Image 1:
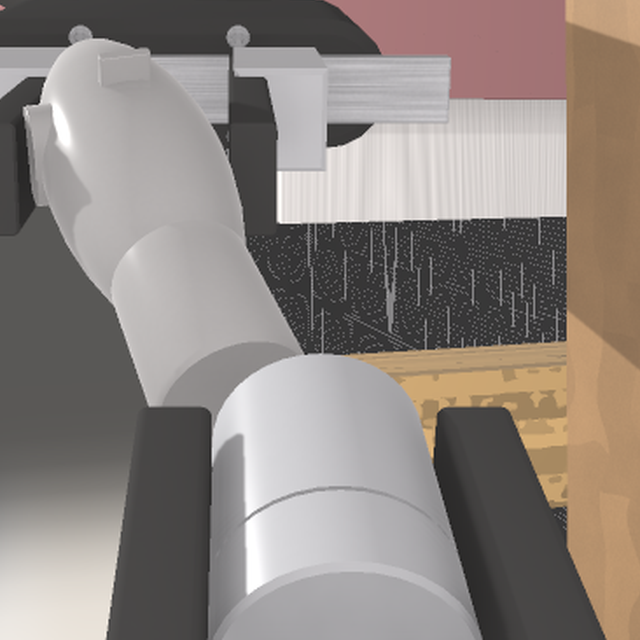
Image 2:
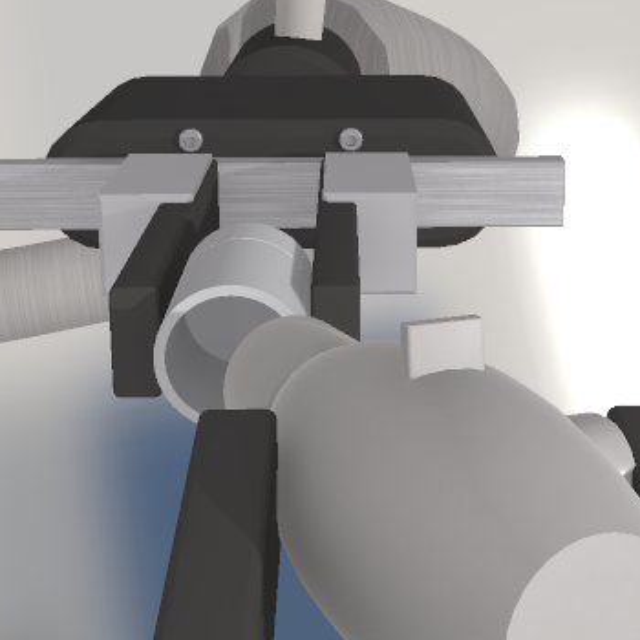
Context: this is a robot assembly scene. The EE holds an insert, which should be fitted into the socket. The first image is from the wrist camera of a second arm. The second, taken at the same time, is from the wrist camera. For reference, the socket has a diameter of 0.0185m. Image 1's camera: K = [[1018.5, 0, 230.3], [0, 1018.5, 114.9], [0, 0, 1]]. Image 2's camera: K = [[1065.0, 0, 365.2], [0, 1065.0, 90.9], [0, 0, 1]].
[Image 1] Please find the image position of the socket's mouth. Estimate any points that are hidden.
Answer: [317, 444]
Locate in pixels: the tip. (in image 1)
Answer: [235, 401]
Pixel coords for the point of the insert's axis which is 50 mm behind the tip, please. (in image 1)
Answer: [127, 155]
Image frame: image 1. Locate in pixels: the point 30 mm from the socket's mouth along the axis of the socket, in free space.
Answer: [298, 297]
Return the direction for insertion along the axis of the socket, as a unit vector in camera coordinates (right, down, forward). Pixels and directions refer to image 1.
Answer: [0.00, 0.34, -0.94]
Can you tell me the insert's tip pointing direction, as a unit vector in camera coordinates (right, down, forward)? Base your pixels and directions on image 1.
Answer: [0.32, 0.51, -0.80]
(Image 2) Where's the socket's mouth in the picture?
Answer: [232, 359]
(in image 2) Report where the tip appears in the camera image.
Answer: [290, 383]
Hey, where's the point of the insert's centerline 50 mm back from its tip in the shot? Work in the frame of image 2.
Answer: [446, 514]
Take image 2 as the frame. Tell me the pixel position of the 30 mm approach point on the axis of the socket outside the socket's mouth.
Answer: [204, 478]
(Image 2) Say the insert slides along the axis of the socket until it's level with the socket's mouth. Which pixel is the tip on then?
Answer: [292, 359]
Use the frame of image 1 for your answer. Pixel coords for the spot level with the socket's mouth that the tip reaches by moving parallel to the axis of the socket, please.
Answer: [236, 444]
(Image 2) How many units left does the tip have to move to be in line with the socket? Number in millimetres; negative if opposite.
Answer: 8.2
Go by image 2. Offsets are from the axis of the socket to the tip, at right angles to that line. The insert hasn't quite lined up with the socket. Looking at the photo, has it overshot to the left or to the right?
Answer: It has overshot to the right.
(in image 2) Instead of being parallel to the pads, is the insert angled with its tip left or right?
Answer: Left
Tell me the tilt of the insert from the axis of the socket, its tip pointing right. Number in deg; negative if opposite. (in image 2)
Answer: -16
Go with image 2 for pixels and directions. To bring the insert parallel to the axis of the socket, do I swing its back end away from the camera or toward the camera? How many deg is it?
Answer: Away, 16°
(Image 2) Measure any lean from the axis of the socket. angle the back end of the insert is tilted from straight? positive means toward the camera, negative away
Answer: +16°
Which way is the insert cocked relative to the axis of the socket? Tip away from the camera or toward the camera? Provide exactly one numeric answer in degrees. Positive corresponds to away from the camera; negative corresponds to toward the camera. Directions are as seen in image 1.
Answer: 14
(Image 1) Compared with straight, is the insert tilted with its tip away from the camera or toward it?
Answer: It's tilted with its tip away from the camera.
